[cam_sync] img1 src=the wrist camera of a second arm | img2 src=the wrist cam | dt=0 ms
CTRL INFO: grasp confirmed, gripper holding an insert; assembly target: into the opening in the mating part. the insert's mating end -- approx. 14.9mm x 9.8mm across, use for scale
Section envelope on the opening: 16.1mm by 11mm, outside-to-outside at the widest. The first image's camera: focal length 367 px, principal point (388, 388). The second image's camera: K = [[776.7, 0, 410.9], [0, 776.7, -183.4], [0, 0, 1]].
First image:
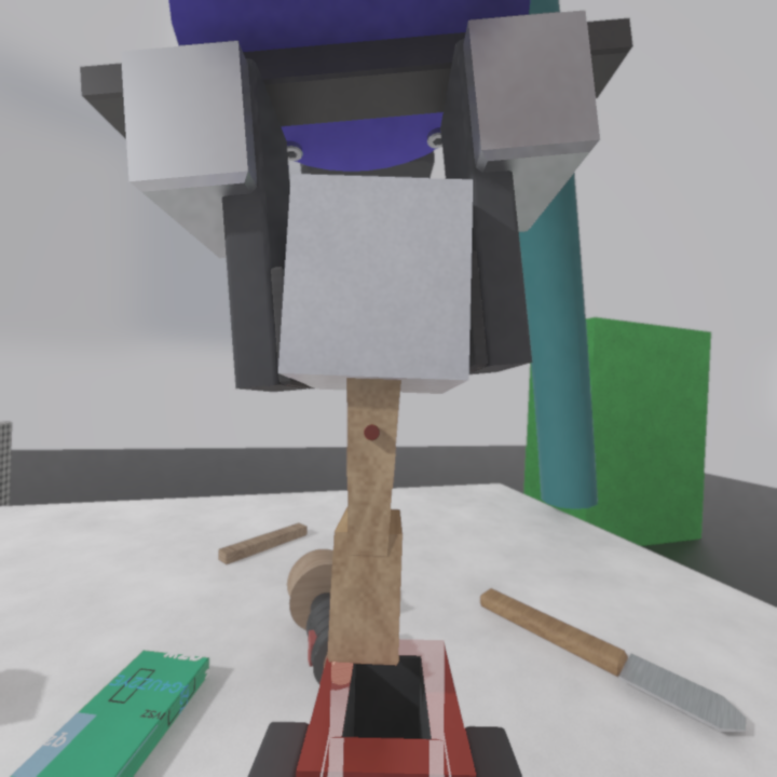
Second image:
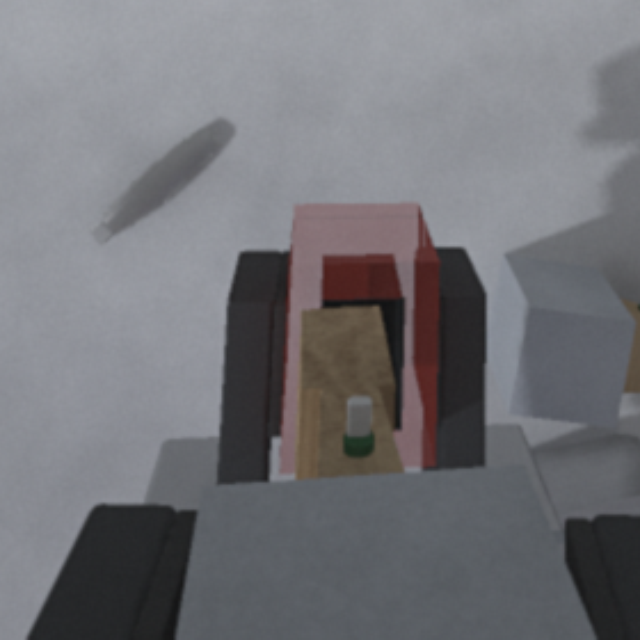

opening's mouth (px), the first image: (387, 690)
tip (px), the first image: (366, 633)
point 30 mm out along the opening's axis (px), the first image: (390, 485)
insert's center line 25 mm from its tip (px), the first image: (373, 473)
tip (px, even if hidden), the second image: (337, 368)
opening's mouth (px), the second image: (361, 364)
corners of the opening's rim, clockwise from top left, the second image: (323, 301), (404, 299), (400, 428), (317, 432)
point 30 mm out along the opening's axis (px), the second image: (378, 541)
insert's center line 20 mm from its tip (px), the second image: (346, 480)
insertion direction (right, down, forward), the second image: [-0.12, 0.13, 0.98]
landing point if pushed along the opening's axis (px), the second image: (336, 342)
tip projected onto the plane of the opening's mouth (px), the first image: (365, 676)
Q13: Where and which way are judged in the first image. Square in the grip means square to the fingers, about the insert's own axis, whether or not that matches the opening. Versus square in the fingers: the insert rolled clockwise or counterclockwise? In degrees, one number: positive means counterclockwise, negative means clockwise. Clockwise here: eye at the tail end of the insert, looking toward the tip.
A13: 0
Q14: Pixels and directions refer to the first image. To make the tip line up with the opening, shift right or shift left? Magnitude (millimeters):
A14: 3.4 mm right
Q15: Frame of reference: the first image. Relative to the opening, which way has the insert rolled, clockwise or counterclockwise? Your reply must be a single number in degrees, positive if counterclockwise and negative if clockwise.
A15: 0
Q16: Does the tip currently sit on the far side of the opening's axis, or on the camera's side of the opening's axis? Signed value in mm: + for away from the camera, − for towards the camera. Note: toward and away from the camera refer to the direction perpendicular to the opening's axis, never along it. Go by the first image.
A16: +3.0
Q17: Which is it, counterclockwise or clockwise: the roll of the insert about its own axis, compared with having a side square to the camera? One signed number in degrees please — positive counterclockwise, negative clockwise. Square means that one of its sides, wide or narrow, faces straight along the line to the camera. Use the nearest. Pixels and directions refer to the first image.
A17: -2
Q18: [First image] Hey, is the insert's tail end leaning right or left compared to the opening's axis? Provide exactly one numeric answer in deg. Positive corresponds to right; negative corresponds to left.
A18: +1
